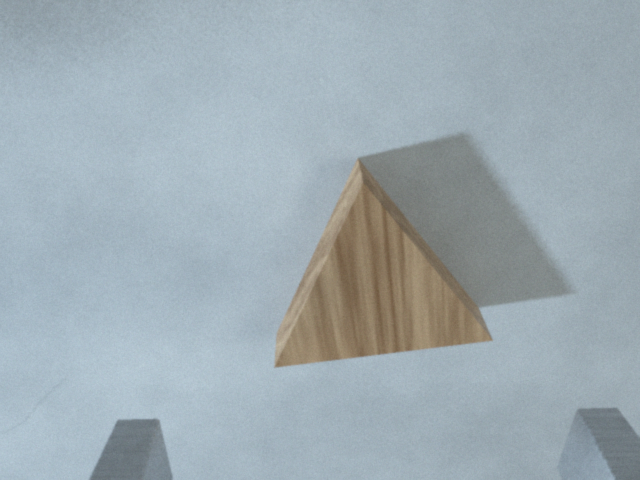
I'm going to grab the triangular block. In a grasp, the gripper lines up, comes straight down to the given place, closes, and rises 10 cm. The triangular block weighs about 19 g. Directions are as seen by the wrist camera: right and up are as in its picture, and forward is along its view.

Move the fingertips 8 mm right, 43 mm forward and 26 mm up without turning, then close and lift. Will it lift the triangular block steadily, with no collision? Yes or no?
No
